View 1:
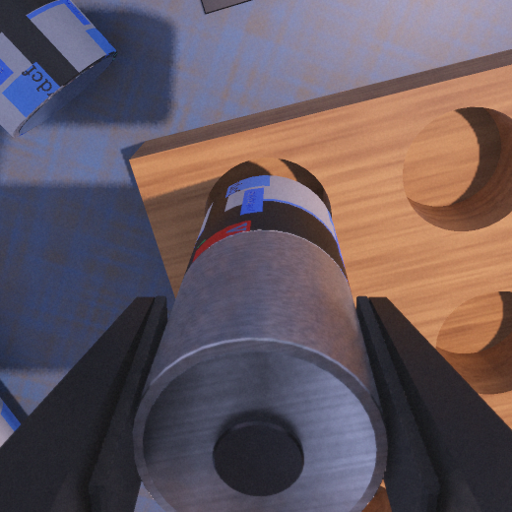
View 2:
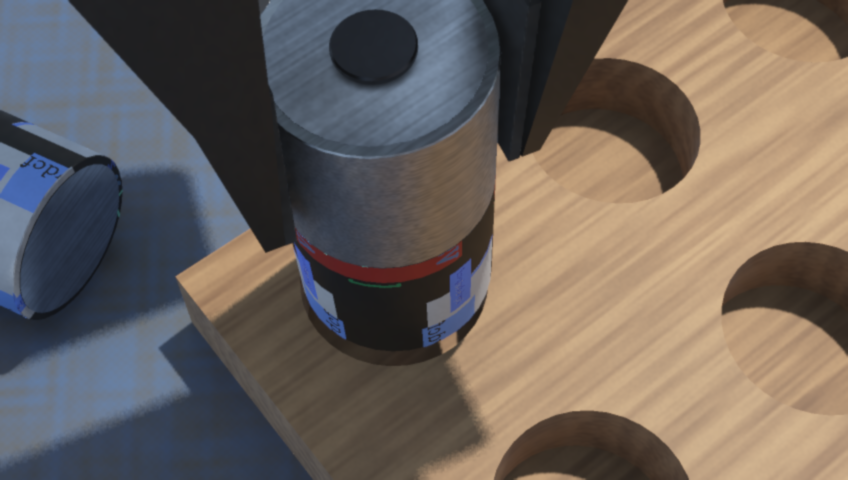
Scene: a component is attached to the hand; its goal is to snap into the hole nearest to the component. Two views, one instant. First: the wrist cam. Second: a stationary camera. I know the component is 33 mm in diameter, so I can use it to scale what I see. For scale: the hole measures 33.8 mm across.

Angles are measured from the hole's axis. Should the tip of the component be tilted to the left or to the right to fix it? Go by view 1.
The tip should be tilted to the left.

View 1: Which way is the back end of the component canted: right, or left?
It's canted left.

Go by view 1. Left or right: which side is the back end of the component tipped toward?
Left

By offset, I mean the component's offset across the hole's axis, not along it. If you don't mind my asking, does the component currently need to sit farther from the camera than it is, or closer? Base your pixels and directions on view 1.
closer

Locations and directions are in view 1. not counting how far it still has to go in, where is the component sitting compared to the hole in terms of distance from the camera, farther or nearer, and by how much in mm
farther, 1.4 mm
